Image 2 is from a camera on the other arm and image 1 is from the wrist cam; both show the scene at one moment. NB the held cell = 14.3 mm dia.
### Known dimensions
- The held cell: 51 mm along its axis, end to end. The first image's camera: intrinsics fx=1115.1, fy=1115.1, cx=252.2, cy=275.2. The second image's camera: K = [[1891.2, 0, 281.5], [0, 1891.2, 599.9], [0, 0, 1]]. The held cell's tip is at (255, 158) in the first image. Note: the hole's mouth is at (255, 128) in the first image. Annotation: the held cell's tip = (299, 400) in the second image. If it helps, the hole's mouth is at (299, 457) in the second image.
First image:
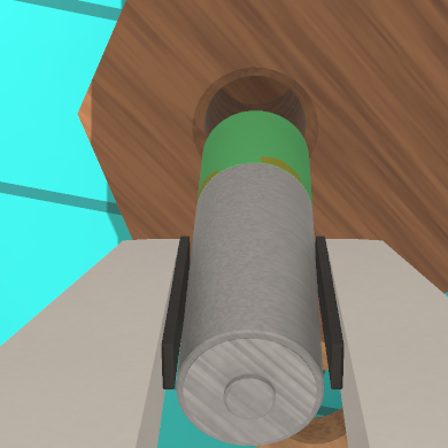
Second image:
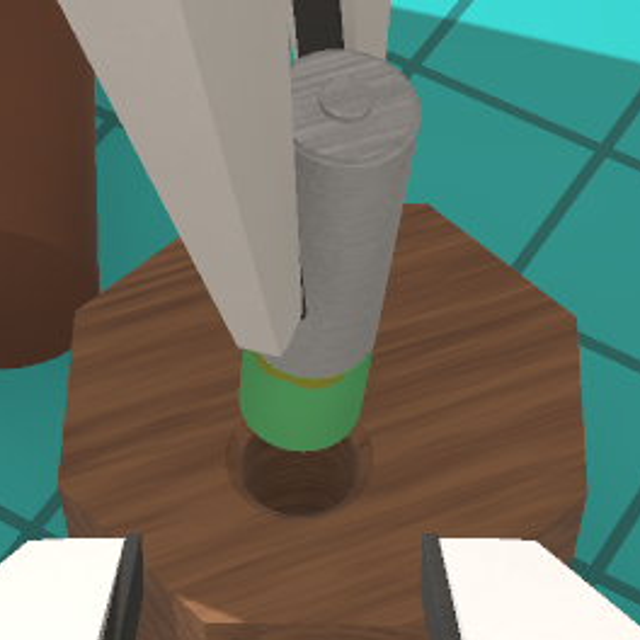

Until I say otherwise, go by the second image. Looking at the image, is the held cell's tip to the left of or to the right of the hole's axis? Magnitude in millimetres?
0.1 mm right
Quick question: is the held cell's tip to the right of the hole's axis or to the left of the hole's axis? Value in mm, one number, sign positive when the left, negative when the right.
-0.1
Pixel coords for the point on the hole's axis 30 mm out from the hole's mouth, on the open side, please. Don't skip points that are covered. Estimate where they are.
(296, 300)
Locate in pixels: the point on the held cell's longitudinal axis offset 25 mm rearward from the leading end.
(320, 269)
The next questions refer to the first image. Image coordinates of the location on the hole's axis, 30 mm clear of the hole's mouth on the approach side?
(254, 212)
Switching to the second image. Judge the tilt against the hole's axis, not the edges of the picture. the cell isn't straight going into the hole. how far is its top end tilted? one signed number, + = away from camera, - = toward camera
-3°
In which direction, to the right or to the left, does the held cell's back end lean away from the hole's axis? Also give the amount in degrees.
5° right
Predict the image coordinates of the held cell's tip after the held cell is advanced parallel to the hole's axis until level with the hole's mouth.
(300, 456)
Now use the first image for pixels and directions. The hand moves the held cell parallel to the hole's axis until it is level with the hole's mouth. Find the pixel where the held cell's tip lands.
(255, 129)
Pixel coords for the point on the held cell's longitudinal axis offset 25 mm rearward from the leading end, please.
(253, 256)
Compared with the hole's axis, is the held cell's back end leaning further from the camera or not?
yes
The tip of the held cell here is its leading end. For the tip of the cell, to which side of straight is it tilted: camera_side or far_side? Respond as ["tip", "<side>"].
["tip", "camera_side"]
